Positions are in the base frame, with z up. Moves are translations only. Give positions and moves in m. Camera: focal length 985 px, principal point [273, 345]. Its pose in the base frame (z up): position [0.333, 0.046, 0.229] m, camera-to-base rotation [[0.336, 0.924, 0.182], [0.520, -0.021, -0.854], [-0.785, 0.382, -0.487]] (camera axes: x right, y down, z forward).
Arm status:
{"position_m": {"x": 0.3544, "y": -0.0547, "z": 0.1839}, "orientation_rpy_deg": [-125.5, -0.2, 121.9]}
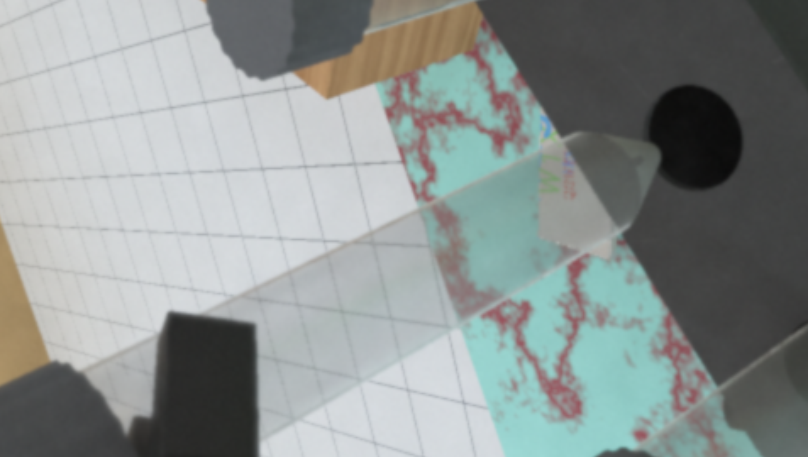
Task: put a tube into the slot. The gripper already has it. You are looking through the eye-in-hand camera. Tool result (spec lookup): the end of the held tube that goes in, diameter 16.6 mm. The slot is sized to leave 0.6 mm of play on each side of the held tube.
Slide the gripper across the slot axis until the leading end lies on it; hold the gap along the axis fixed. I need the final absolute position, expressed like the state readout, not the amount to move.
{"x": 0.3549, "y": -0.0544, "z": 0.1839}
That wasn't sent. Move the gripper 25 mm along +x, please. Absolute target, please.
{"x": 0.3794, "y": -0.0547, "z": 0.1839}
